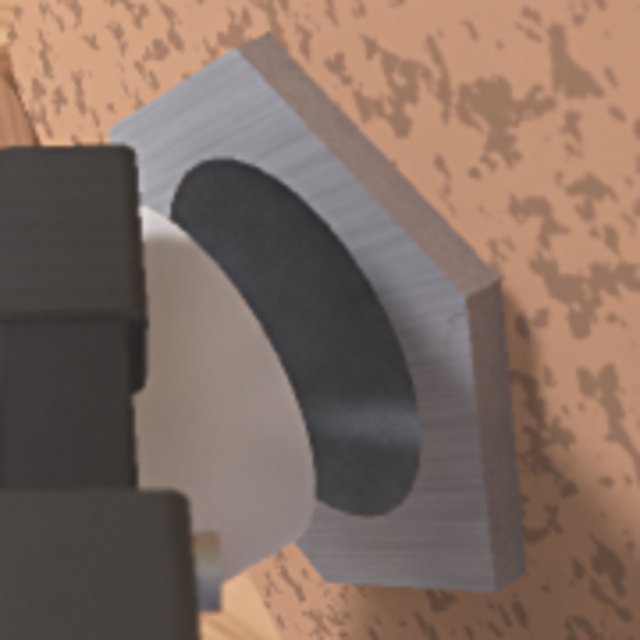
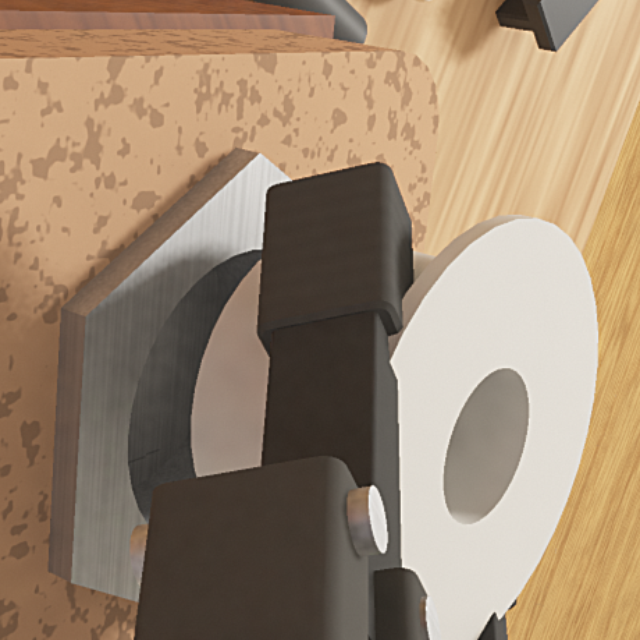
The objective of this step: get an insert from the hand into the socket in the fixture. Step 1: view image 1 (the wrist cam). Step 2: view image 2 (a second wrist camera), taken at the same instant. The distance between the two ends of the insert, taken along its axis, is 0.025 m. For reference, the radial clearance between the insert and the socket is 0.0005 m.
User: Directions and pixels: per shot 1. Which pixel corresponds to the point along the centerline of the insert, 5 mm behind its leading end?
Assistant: (148, 400)
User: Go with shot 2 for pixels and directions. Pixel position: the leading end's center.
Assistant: (298, 383)
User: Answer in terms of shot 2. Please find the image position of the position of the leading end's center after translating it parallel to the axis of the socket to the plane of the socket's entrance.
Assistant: (244, 364)
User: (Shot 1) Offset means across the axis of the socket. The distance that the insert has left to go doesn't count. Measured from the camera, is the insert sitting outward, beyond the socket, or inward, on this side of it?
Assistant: Outward
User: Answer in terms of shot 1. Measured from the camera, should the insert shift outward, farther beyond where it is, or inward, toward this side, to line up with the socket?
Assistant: Inward
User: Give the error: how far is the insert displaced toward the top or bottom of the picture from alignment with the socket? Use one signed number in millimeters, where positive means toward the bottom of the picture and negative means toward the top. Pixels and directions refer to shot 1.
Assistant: -1.1 mm
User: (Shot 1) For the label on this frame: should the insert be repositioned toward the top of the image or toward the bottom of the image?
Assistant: Bottom
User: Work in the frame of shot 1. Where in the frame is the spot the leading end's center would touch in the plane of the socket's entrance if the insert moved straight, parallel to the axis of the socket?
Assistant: (260, 339)
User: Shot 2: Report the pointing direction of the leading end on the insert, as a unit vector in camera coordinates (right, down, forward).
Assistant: [-0.80, -0.23, 0.56]
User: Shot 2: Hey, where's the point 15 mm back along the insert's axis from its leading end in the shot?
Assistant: (406, 419)
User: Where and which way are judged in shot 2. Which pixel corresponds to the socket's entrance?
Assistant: (238, 400)
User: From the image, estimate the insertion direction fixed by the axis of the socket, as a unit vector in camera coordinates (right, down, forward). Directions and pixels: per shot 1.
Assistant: [0.85, -0.42, 0.33]
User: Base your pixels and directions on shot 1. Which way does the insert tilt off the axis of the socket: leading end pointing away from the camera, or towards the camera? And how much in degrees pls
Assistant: 1° towards
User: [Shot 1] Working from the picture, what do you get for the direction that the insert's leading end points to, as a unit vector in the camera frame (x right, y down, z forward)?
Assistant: [0.85, -0.43, 0.31]
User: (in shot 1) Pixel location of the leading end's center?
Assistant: (192, 376)
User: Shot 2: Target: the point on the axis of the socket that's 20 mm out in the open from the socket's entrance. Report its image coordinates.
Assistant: (377, 451)
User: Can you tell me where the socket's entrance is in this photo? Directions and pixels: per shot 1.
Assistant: (284, 340)
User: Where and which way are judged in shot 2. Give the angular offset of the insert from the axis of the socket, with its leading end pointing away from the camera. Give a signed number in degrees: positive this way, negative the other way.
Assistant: +1
